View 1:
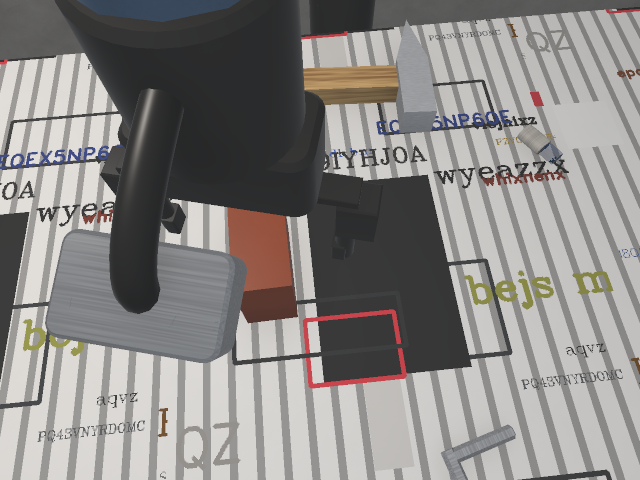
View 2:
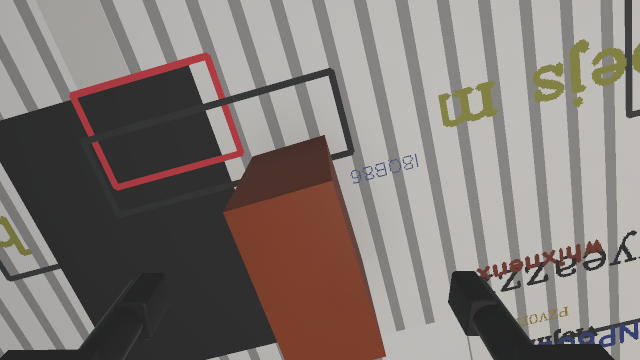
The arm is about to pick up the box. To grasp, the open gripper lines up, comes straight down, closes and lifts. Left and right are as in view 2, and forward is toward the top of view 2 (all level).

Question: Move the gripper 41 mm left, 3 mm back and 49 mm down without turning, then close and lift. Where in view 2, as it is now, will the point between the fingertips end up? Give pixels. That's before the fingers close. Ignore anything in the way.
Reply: (223, 234)

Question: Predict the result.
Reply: A finger hits the box on the way in.

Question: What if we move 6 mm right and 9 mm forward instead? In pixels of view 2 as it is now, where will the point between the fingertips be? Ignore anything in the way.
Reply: (326, 266)

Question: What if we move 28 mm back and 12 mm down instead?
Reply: (310, 328)

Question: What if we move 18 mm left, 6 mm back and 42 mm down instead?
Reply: (270, 246)

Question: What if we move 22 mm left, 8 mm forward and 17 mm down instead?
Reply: (253, 245)
